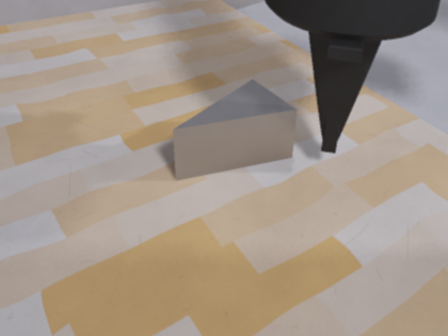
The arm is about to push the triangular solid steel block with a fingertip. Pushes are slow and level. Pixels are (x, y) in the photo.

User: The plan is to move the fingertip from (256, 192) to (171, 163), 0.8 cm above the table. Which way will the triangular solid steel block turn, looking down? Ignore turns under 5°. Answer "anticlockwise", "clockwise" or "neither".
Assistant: clockwise
